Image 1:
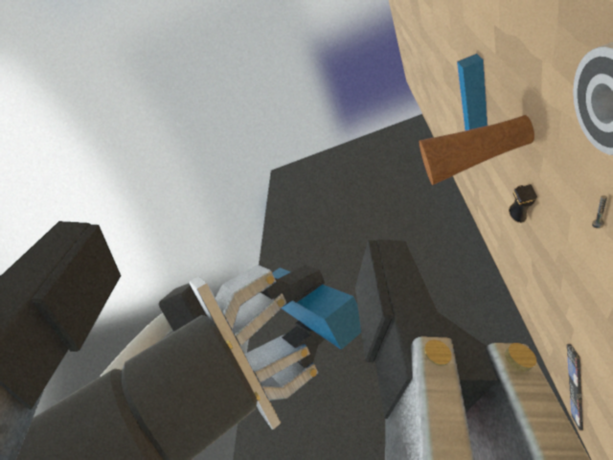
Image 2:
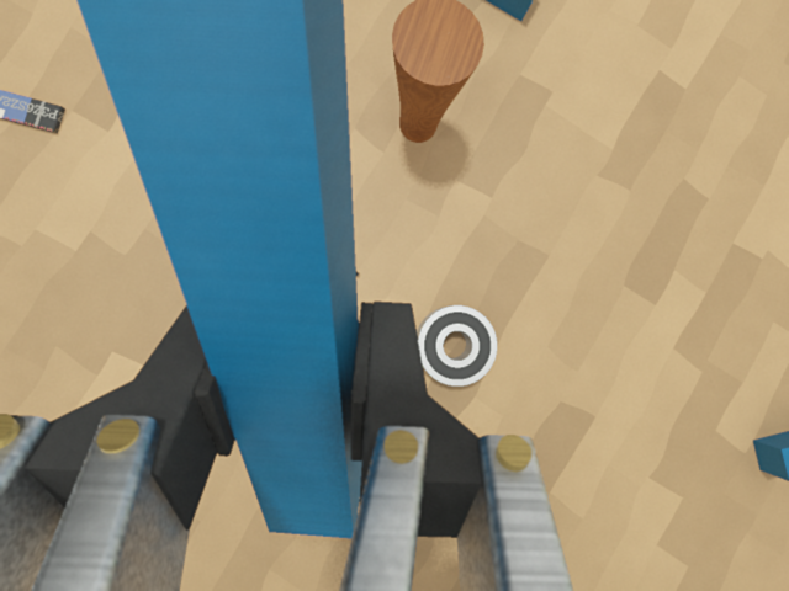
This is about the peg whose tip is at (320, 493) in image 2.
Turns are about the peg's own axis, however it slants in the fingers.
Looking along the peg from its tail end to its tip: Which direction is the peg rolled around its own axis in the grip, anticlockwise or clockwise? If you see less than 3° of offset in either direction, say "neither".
Clockwise
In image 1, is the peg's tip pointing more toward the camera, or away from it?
Toward
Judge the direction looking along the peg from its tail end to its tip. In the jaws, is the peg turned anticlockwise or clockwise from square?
Clockwise
